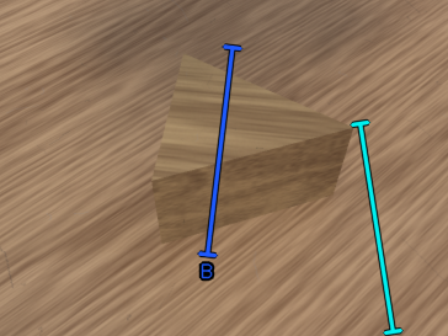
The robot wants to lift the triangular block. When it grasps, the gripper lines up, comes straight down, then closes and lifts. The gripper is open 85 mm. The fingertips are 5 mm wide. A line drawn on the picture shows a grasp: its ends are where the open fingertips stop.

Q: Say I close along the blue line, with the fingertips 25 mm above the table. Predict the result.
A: It's held firmly, and lifts cleanly.
